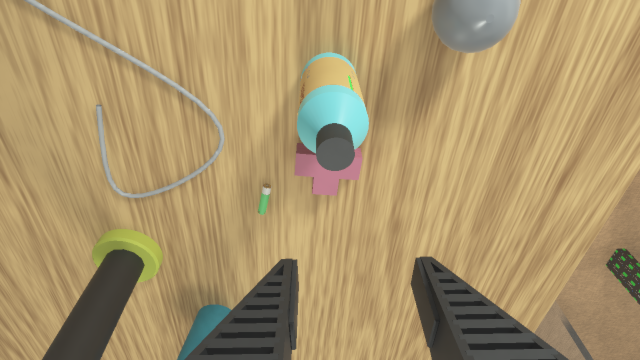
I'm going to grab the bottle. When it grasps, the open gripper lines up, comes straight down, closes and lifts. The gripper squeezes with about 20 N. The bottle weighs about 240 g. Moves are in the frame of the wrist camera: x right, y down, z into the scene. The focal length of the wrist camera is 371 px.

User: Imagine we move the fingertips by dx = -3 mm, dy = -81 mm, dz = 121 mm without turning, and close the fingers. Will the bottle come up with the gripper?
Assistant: Yes

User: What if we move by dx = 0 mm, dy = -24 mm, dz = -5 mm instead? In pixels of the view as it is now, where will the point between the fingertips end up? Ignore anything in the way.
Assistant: [356, 216]

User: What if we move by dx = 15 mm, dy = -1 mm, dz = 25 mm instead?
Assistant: [381, 255]

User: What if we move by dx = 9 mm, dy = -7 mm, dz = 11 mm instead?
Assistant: [372, 250]

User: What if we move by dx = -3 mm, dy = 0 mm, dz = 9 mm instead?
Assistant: [346, 266]
